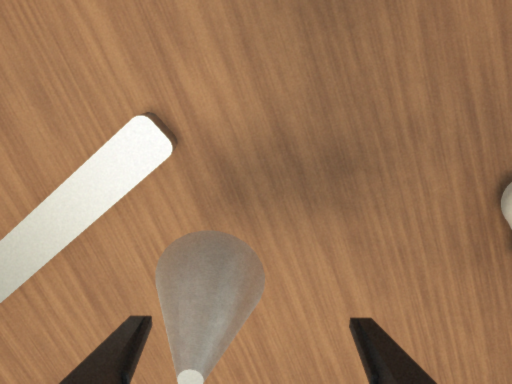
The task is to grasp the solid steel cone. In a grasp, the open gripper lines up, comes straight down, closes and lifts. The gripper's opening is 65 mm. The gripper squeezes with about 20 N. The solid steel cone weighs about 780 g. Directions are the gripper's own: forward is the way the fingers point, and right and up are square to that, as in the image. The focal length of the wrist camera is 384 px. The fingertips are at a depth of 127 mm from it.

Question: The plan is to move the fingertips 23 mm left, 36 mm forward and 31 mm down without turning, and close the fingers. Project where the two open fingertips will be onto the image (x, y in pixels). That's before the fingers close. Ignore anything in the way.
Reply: [125, 326] and [271, 327]

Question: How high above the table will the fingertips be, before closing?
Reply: 57 mm

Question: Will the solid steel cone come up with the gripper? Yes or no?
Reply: No

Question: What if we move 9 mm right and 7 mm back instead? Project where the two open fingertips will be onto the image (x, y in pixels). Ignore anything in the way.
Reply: [174, 334] and [381, 336]

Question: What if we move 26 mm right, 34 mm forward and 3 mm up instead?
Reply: [235, 262] and [392, 264]

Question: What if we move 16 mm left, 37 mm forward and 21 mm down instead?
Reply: [141, 304] and [289, 306]

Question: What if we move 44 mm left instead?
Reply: [17, 318] and [215, 320]
